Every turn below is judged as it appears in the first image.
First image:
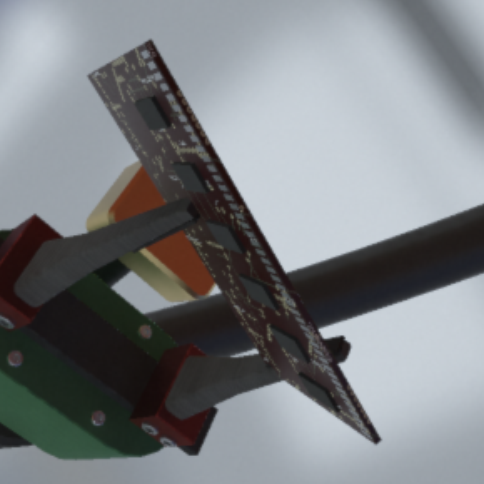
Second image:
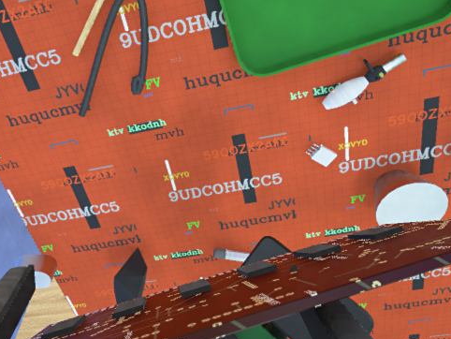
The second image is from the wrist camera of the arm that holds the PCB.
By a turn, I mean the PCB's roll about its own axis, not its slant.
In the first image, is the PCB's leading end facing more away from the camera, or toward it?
toward
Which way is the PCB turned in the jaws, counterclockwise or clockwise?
clockwise
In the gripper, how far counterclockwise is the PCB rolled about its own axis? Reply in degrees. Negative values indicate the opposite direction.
-16
